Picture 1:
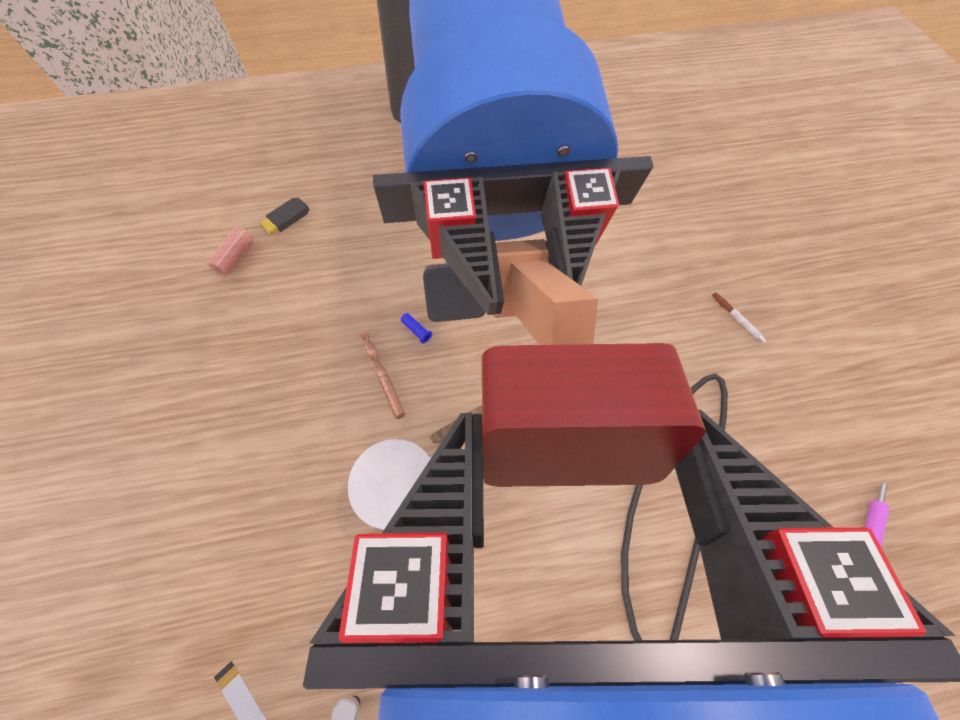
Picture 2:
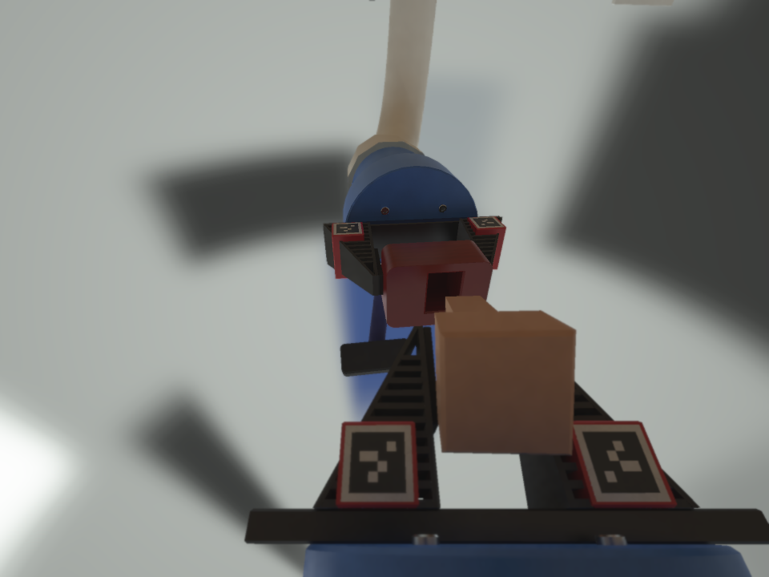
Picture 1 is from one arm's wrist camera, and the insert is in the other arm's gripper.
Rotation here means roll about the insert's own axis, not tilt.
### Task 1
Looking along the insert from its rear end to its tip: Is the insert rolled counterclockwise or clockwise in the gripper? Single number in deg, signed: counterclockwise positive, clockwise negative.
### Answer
+2
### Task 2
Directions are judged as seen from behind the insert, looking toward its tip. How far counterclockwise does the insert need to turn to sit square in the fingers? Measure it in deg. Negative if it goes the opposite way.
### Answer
-2
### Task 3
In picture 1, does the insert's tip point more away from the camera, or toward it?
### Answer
Toward
